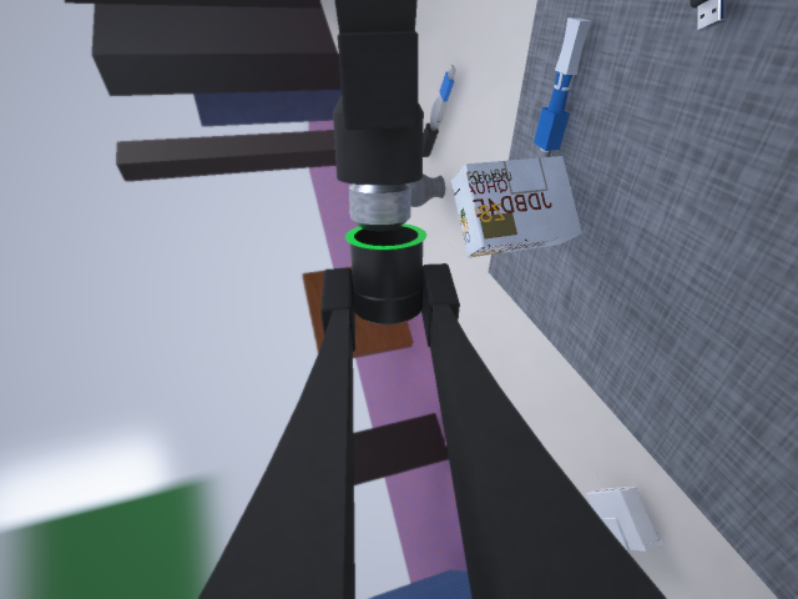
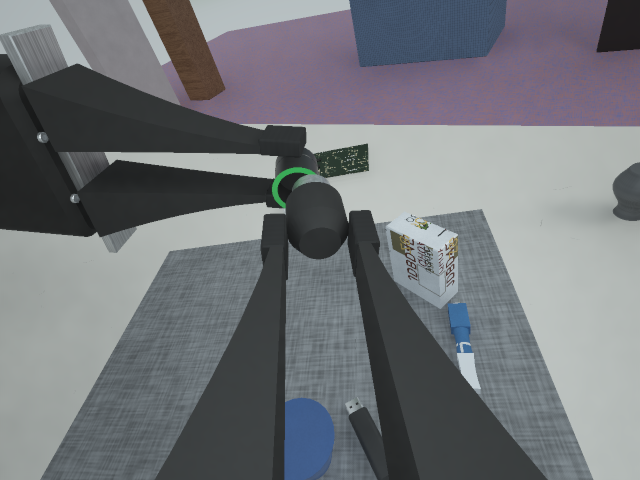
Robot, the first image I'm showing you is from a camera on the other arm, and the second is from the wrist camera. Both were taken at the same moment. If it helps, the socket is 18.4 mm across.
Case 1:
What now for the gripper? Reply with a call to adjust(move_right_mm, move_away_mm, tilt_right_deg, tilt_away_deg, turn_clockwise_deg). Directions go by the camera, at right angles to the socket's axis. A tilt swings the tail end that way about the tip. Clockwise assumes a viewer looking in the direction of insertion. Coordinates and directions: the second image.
adjust(-6.1, 1.0, -2, -1, 0)
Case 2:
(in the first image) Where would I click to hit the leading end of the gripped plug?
(380, 225)
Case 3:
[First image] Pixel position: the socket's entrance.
(386, 235)
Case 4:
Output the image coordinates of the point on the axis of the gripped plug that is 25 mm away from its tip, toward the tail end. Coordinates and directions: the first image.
(378, 136)
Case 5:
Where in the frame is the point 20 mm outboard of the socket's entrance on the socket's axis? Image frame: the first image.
(384, 163)
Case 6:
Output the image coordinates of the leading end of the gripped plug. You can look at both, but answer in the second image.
(311, 188)
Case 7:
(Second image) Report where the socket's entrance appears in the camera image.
(297, 190)
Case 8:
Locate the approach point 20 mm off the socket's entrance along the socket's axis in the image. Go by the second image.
(299, 216)
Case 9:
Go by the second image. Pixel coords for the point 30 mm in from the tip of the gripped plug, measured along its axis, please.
(318, 230)
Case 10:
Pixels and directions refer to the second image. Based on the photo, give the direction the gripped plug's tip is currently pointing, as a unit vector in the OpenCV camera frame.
[-0.11, -0.65, 0.75]
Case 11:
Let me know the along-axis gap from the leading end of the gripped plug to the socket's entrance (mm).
1 mm
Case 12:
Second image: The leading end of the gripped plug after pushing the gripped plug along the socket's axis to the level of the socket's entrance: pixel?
(311, 187)
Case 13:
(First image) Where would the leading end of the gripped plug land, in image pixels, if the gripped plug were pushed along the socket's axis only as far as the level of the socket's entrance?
(380, 228)
